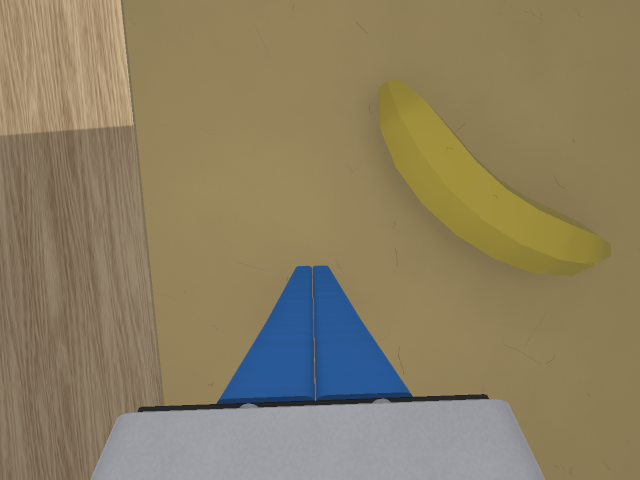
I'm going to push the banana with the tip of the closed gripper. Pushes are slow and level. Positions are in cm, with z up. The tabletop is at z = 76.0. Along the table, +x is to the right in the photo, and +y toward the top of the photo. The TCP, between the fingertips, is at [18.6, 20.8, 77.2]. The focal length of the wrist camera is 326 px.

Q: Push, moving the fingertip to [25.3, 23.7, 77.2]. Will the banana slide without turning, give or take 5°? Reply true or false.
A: true
